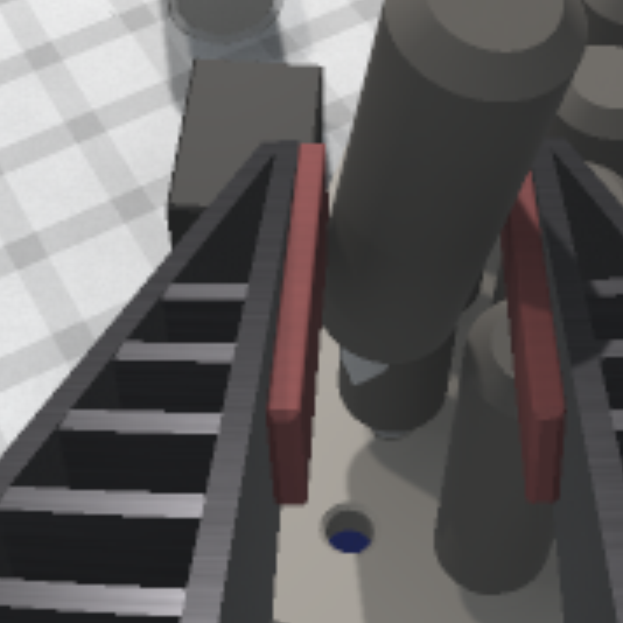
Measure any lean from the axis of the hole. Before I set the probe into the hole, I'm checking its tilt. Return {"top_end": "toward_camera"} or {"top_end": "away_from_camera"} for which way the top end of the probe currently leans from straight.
{"top_end": "toward_camera"}

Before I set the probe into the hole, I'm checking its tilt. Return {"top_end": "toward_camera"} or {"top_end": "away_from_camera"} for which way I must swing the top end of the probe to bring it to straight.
{"top_end": "away_from_camera"}

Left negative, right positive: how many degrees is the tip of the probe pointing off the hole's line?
-7°

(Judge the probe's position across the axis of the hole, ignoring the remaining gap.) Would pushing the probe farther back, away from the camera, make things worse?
Yes

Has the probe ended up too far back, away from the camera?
Yes

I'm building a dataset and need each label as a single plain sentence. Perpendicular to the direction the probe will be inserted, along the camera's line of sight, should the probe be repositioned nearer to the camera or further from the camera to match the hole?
It should be repositioned nearer to the camera.
